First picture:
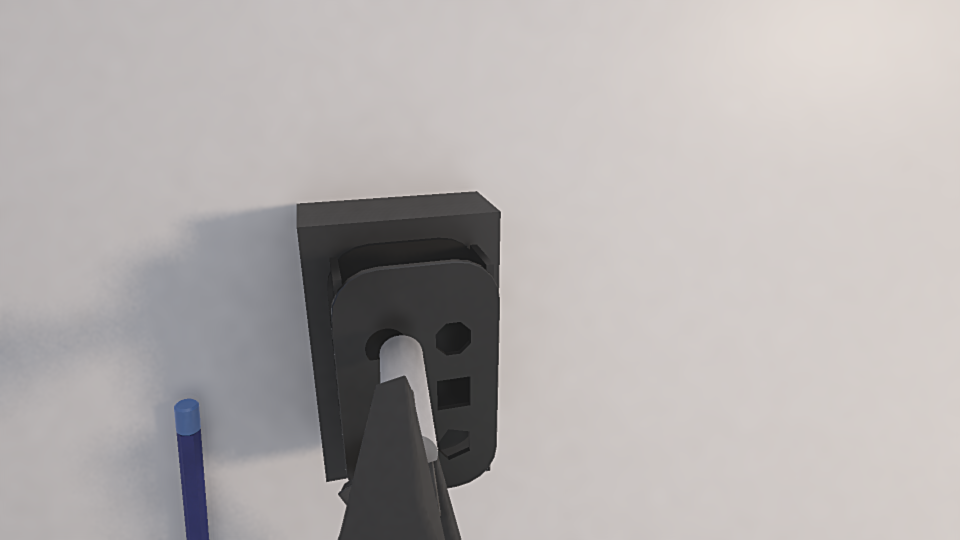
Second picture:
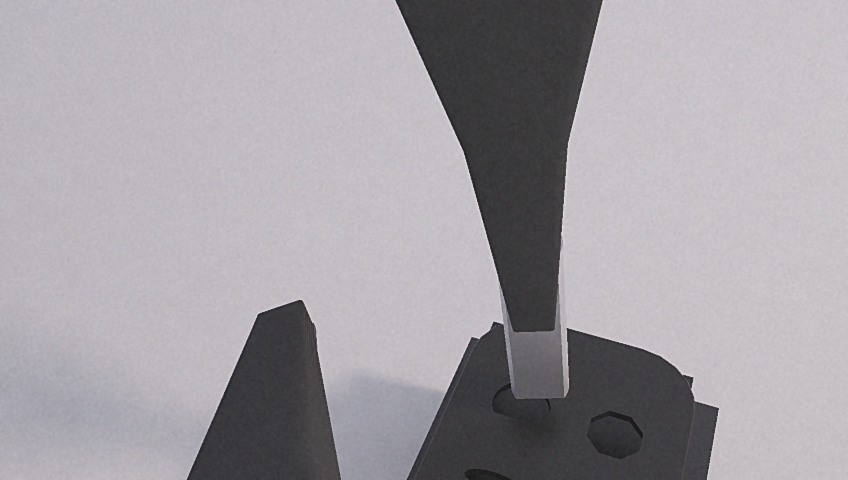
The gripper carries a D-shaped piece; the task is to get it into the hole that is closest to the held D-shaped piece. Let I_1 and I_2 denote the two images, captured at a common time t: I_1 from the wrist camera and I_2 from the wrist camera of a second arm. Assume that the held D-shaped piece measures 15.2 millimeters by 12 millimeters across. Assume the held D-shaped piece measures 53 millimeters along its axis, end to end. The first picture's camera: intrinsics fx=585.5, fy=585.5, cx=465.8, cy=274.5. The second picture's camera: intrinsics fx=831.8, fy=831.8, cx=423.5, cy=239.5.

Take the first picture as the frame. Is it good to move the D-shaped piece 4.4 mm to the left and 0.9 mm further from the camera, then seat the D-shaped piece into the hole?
Not yet. Tilt the D-shaped piece's rear end 7 deg to the right, pivoting on its tip. Twist it 17 deg clockwise, as seen from its rear end. Then make that move, and slide it straight in.
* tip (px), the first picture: (401, 353)
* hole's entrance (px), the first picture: (386, 347)
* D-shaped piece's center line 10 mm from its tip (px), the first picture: (402, 369)
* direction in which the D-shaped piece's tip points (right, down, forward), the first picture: [-0.15, -0.42, 0.90]
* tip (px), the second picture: (539, 384)
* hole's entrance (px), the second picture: (521, 405)
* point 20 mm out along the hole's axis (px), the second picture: (525, 360)
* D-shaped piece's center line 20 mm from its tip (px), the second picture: (536, 337)
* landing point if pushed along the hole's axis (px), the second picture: (537, 404)
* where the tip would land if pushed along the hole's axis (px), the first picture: (397, 341)
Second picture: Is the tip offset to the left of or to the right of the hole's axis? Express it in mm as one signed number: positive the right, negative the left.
4.4
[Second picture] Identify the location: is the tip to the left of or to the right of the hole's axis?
right
